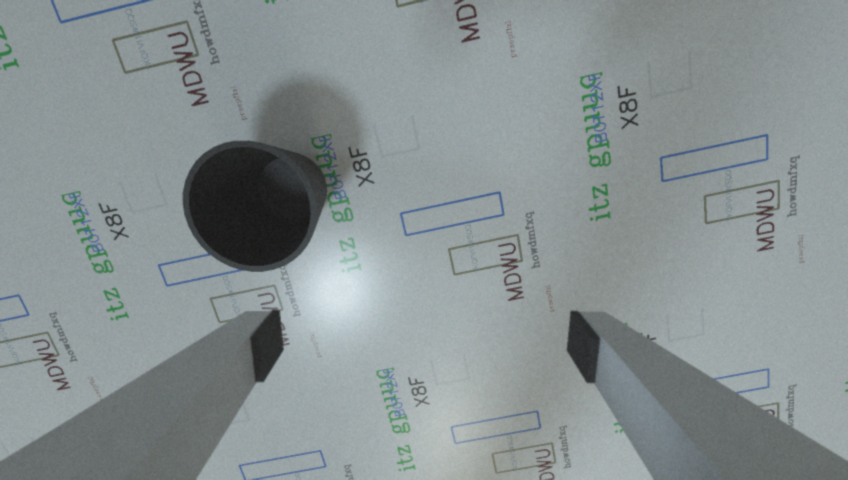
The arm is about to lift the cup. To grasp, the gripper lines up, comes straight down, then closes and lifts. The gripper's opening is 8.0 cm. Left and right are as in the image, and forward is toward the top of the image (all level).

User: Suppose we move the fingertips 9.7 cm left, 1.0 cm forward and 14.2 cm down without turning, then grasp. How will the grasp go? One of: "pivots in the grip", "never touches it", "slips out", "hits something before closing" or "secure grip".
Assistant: secure grip

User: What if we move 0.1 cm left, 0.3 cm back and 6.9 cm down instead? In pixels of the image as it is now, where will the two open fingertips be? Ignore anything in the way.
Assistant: (331, 263) and (514, 263)

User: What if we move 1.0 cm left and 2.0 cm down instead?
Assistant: (270, 300) and (515, 300)
